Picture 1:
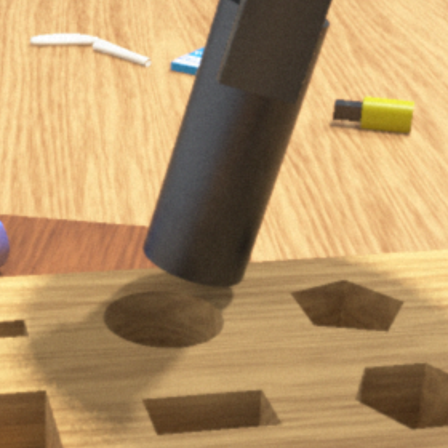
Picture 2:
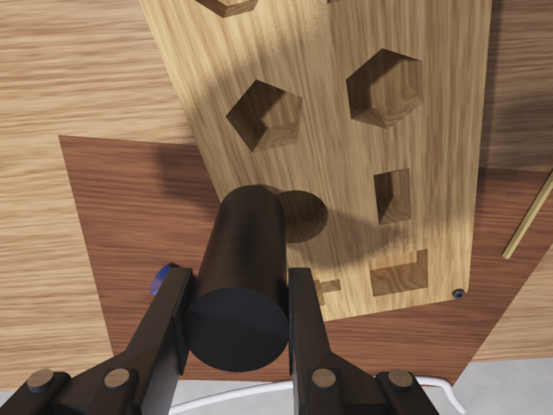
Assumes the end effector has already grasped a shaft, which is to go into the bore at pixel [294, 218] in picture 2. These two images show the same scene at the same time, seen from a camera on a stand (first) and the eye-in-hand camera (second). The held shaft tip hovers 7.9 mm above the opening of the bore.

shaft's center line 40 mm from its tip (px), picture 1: (235, 129)

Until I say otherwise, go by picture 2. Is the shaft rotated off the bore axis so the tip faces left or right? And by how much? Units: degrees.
right, 1°

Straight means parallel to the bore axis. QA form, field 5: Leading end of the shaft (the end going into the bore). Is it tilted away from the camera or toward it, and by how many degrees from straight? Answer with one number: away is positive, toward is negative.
14°

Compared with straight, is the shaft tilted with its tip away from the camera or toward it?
It's tilted with its tip away from the camera.
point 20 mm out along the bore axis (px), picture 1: (166, 250)
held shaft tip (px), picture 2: (251, 216)
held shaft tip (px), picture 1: (193, 261)

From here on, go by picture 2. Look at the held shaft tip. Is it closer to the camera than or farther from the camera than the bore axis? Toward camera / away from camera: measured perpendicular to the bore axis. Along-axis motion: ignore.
closer

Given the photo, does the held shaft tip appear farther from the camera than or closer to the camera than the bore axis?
closer
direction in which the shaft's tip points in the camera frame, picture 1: [-0.26, 0.91, 0.33]

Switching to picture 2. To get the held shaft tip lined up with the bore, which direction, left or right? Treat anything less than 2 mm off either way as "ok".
right
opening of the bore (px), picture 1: (163, 318)
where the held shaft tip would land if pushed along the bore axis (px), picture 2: (252, 205)
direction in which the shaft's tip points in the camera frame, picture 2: [0.00, -0.40, 0.92]
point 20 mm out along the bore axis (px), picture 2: (296, 247)
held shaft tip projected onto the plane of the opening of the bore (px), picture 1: (191, 286)
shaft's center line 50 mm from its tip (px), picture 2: (242, 280)
